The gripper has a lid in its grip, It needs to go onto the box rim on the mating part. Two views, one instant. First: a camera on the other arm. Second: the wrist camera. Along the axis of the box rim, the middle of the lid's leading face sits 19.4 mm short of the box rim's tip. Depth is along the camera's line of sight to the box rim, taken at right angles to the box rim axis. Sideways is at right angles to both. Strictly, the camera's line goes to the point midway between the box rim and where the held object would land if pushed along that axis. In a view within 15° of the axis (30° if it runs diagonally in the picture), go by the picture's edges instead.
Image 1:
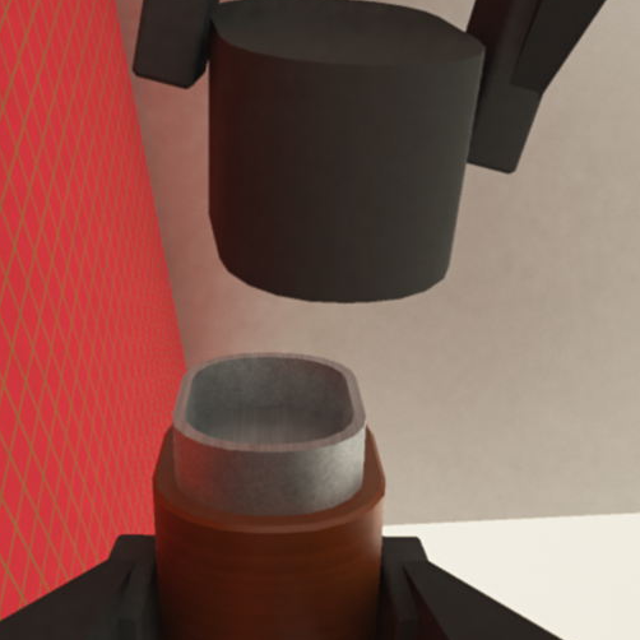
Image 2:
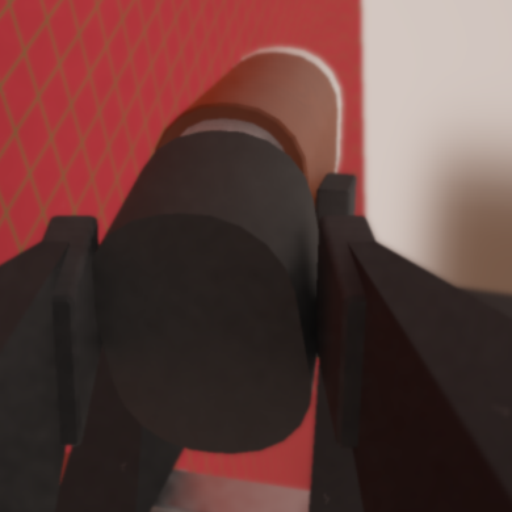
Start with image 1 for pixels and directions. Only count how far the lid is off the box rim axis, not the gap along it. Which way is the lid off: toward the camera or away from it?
Away from the camera, 5 mm.
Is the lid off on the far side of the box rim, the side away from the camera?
Yes
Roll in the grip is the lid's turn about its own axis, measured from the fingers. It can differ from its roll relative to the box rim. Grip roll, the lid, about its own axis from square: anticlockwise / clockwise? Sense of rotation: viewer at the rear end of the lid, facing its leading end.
anticlockwise
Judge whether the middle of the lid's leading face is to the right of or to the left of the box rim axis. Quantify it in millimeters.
right, 6 mm
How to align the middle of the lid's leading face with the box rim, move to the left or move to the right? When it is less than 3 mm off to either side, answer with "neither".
left
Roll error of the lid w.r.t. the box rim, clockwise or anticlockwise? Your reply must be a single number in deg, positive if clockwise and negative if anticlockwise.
-9
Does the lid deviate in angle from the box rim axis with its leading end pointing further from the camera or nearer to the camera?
further
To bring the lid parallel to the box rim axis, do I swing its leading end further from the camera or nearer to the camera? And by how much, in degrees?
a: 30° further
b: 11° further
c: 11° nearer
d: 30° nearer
c
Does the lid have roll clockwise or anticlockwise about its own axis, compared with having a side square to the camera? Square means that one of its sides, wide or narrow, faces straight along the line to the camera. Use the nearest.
anticlockwise
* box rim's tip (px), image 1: [269, 395]
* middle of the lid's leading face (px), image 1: [322, 235]
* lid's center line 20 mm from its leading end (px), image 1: [335, 64]
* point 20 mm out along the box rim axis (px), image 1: [270, 238]
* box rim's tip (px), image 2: [218, 225]
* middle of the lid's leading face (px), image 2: [231, 243]
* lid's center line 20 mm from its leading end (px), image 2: [205, 322]
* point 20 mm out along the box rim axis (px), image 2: [189, 269]
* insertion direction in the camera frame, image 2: [0.26, -0.25, 0.93]
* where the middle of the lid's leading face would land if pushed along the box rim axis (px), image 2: [254, 202]
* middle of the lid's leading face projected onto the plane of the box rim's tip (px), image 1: [318, 382]
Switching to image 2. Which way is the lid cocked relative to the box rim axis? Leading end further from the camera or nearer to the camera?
nearer
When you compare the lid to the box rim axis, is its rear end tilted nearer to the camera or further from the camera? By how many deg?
further, 9°
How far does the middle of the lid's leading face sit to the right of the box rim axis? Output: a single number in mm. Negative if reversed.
3
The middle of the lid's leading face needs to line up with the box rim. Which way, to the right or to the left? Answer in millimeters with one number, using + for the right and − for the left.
-3
